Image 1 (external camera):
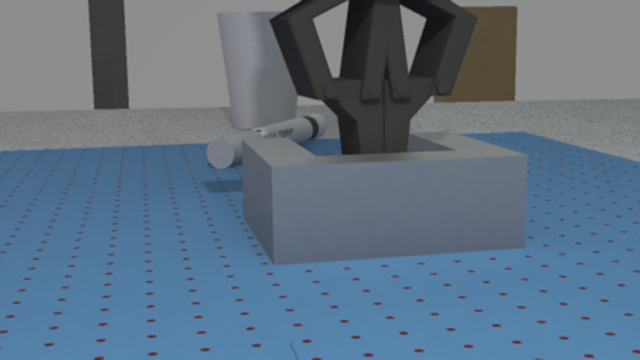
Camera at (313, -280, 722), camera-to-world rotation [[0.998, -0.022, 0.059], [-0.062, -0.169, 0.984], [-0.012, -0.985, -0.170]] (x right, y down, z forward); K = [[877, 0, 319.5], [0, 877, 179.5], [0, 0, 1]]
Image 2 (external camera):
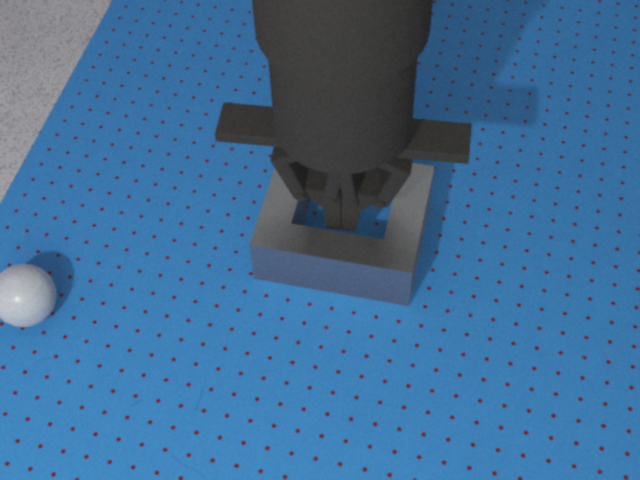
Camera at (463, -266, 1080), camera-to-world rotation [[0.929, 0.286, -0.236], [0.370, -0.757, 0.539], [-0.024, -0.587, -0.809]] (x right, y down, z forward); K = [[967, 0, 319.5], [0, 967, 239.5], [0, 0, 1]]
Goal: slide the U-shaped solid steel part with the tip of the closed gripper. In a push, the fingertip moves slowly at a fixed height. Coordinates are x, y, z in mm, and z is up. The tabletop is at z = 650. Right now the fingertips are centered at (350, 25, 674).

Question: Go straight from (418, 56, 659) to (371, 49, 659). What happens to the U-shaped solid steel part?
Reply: It slides, and turns counterclockwise by about 15° (seen from above).
